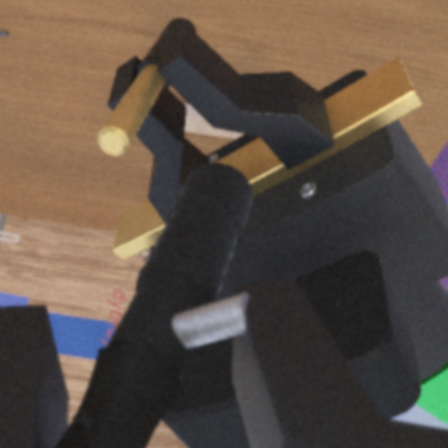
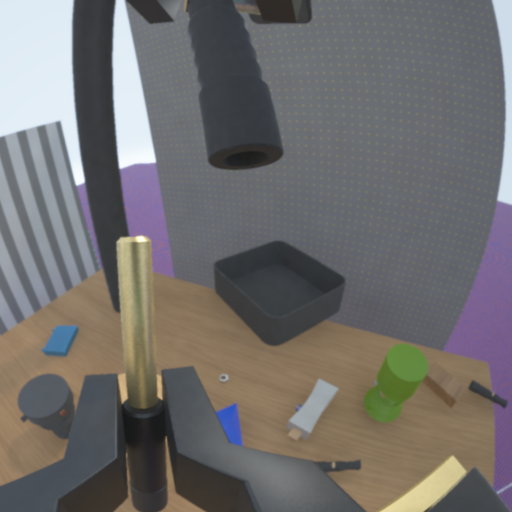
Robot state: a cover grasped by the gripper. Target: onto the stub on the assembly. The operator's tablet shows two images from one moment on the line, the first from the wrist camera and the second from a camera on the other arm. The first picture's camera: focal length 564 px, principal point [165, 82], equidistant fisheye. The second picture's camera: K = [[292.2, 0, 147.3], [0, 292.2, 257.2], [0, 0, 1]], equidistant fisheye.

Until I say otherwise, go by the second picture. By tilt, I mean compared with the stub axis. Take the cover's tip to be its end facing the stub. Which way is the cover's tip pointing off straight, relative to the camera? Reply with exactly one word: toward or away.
toward
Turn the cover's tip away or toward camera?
away
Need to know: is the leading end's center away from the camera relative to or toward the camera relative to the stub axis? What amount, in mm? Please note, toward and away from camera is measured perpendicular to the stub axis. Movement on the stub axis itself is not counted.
toward, 11.9 mm
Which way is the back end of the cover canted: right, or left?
It's canted left.
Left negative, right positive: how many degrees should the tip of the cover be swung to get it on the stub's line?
-3°
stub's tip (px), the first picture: [111, 143]
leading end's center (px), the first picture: [219, 192]
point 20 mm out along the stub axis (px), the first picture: [78, 195]
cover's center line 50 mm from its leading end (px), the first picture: [123, 404]
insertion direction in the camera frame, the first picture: [0.21, -0.38, 0.90]
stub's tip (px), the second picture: [133, 237]
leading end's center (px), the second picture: [246, 159]
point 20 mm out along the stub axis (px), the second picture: [129, 141]
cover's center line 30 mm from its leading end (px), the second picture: [216, 25]
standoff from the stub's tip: 12.0 mm
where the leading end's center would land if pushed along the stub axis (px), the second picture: [251, 233]
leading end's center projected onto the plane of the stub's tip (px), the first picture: [227, 159]
